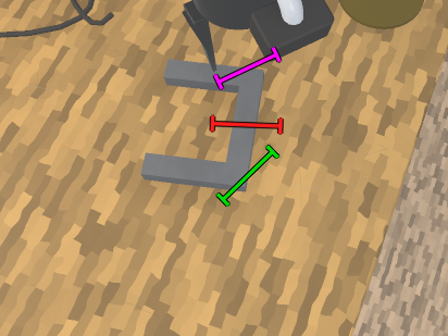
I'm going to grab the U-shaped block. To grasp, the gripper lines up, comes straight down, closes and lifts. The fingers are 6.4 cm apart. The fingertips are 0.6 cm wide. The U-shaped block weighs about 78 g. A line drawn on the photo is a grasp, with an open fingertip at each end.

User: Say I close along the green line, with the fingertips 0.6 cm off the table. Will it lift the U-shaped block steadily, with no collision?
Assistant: No
